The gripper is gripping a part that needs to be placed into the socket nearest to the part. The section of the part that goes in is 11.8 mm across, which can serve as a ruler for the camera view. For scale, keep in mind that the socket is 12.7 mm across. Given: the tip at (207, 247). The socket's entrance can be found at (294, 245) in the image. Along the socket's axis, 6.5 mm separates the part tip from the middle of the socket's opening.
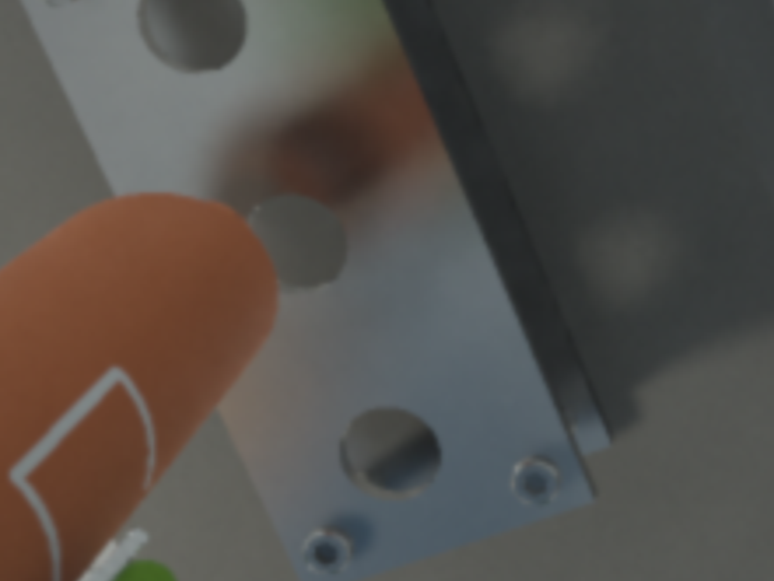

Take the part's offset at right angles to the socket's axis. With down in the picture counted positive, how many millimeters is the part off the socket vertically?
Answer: -1.9 mm

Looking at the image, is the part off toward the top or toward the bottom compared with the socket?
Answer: It's off toward the top of the image.

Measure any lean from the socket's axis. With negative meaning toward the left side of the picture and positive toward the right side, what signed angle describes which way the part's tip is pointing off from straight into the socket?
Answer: -3°

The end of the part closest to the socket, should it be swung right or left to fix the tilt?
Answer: It should be swung right.

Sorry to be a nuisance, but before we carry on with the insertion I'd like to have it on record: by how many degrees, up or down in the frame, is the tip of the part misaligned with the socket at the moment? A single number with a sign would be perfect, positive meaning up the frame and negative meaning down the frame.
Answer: +2°

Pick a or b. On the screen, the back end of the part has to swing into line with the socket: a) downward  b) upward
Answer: b
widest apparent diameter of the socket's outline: 108 px
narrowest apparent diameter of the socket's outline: 98 px
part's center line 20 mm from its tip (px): (138, 313)
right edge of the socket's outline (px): (347, 244)
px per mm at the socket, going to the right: 8.4
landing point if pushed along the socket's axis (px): (228, 230)
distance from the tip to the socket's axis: 7.9 mm
